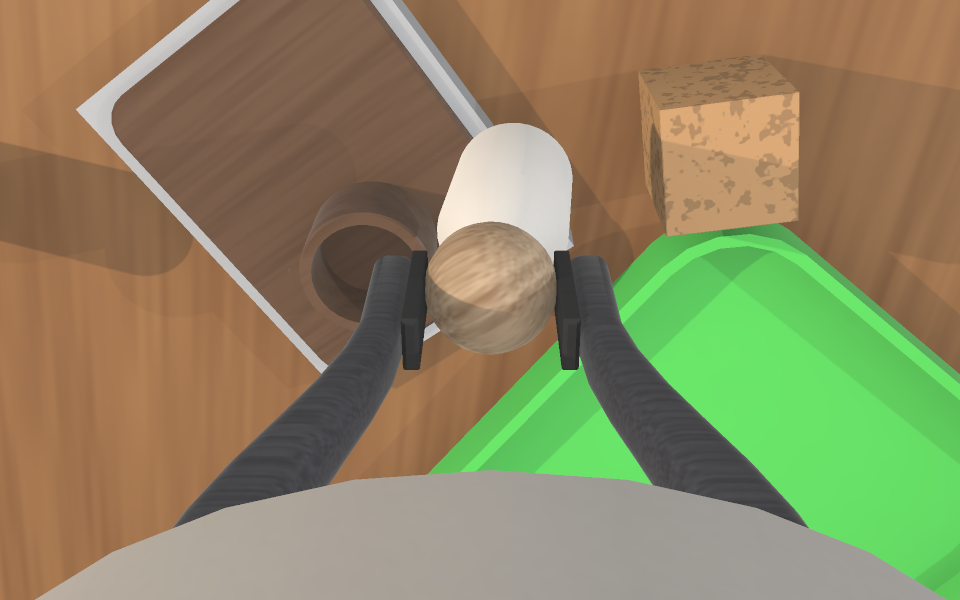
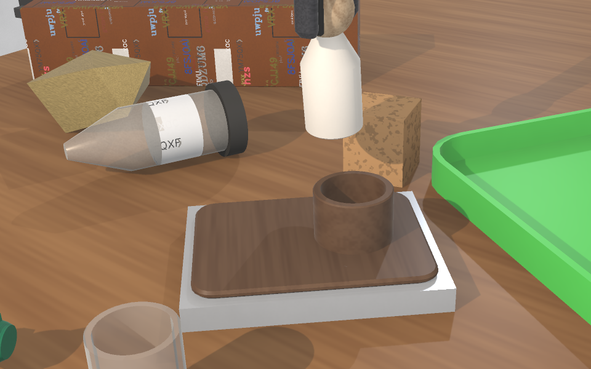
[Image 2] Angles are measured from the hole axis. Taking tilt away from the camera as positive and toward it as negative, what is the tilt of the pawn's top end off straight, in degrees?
-5°
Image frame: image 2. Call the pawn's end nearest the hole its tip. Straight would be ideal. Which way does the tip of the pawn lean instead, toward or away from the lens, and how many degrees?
Away from the lens, 5°
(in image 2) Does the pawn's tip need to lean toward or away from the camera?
It needs to lean toward the camera.
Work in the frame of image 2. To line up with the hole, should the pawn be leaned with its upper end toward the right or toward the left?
Its upper end should be leaned toward the right.
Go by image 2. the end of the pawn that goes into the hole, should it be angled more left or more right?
left
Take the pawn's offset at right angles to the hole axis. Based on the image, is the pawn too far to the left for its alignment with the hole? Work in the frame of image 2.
Yes
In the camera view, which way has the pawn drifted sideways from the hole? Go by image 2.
To the left
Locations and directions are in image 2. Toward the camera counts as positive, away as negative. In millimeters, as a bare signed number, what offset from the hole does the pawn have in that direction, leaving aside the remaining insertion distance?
-33.0
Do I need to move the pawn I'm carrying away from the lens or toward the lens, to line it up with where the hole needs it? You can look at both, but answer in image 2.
I need to move it toward the lens.
